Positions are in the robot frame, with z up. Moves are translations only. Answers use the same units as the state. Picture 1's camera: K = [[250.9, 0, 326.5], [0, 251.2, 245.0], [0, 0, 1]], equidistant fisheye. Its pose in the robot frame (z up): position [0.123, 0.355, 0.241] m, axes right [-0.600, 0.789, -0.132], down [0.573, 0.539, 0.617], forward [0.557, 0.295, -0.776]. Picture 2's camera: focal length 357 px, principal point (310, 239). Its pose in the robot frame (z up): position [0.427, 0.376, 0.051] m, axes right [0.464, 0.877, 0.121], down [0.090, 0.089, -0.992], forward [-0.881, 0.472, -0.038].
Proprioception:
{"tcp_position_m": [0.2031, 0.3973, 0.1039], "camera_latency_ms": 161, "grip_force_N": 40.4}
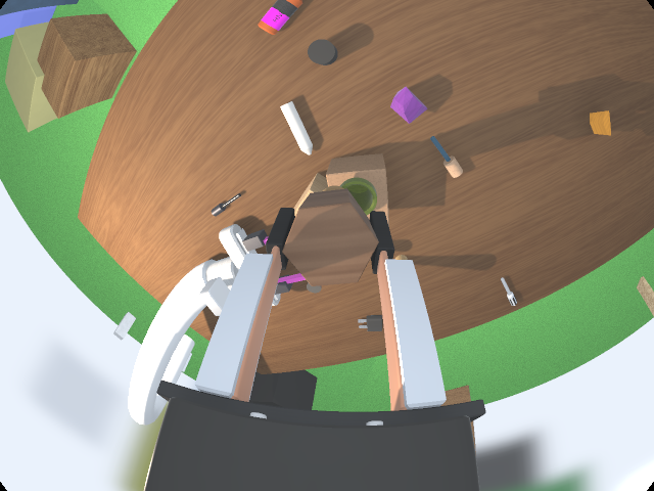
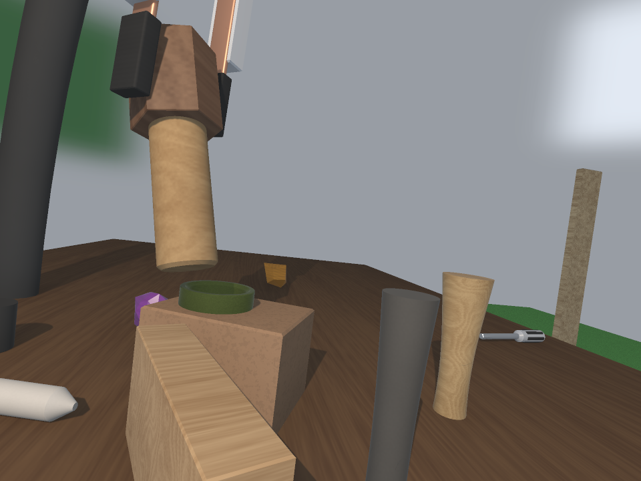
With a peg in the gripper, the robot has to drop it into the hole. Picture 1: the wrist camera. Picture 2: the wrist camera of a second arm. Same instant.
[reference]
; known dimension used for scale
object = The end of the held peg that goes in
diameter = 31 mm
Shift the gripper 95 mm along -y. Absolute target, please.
[0.2031, 0.3023, 0.1039]
